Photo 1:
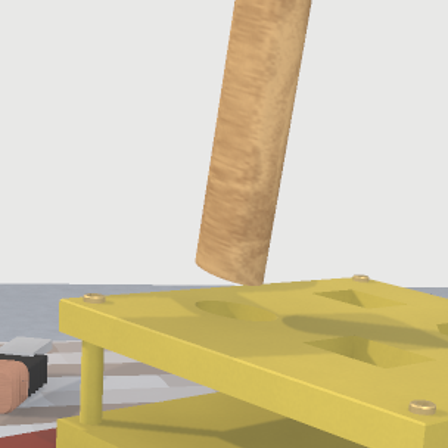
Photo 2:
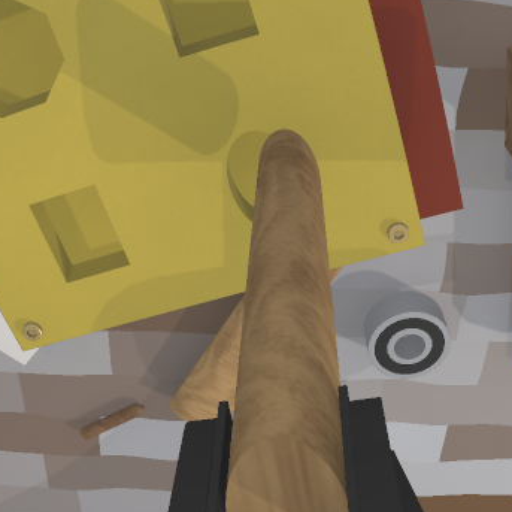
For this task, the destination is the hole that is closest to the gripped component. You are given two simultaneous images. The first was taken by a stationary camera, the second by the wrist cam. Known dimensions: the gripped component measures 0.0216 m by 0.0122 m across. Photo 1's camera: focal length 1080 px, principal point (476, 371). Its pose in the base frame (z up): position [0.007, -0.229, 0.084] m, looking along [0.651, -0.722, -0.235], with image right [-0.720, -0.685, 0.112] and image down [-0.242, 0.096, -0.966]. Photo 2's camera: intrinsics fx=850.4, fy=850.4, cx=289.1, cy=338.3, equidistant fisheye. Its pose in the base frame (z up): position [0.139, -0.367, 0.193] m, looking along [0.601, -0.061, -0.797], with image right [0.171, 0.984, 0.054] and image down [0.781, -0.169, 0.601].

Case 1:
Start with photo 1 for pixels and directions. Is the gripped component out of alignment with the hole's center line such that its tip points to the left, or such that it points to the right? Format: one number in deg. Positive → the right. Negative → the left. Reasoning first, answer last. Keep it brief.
Tip at (228, 271)
50 mm back along its center line: (264, 50)
If it were straight, that would be at (242, 46)
The difference has a component of 22.8 px to the right
At about 4.71 px/mm, that's 22.8 / 4.71 = 4.8 mm
Its tail end leans asin(4.8 / 50) = 6° that way, so its tip points to the left
Answer: -6
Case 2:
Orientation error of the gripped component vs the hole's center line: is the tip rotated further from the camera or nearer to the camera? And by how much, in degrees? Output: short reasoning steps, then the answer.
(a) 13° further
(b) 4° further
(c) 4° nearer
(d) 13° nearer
If it were straight, the gripped component would be seen about 80° from end-on
It's seen about 76° from end-on
Its tail end leans 80 - 76 = 4° nearer to the camera, so its tip points further from the camera
Answer: b
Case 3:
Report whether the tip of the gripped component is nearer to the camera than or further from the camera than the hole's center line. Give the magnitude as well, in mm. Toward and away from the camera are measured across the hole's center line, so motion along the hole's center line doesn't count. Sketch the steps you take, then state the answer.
Photo 1: tip at (228, 271), hole at (235, 310)
Photo 2: tip at (289, 180), hole at (264, 181)
Let g be the gap along the axis, d the offset away from photo 1's camera, and s the offset to the right in photo 1
s ≈ -2.1 mm
In photo 1 it looks 8.9 mm out along the axis: 0.98 g + 0.2 d = 8.9
In photo 2 it looks 0.1 mm out along the axis: 0.45 g + 0.8 d - 0.41 s = 0.1
Solving: g = 10.5 mm, d = -6.8 mm
Answer: 6.8 mm nearer
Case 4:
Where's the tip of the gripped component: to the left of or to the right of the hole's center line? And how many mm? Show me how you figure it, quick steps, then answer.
Tip at (228, 271), hole at (235, 310)
Gap along the axis ≈ 10.5 mm
Pushed straight in, it lands at (226, 315)
Its miss has a component of 9.3 px to the left
Scale that way ≈ 4.35 px/mm
Offset = 9.3 / 4.35 = 2.1 mm
Answer: 2.1 mm left
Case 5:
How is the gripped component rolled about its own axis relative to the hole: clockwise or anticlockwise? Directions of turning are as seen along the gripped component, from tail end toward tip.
Clockwise
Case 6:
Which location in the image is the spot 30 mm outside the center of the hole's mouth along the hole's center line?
(243, 184)
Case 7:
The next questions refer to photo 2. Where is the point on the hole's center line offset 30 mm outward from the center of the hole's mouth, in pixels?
(269, 255)
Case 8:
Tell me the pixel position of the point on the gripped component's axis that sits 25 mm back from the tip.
(289, 229)
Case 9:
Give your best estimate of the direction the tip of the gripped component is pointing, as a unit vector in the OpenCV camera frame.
[0.00, -0.51, 0.86]
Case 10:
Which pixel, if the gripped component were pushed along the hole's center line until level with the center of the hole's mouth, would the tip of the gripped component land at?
(287, 158)
